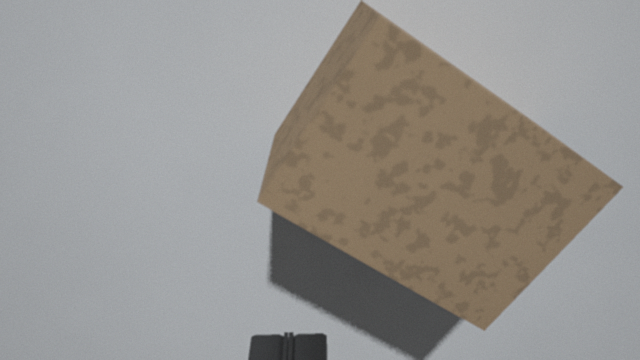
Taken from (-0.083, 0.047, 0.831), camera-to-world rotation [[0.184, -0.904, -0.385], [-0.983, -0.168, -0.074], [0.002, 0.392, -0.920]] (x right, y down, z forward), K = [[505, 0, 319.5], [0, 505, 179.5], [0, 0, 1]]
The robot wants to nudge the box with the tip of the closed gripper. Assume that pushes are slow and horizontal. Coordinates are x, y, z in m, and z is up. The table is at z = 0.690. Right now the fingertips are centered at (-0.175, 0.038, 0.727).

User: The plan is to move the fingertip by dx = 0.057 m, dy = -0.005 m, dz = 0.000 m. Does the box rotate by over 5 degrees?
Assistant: Yes.

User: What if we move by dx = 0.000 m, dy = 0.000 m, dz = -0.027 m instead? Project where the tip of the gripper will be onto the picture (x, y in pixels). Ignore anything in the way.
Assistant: (294, 288)

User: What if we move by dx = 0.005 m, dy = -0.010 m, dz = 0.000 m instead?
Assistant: (331, 337)

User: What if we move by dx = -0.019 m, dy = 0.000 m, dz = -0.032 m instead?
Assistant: (285, 326)
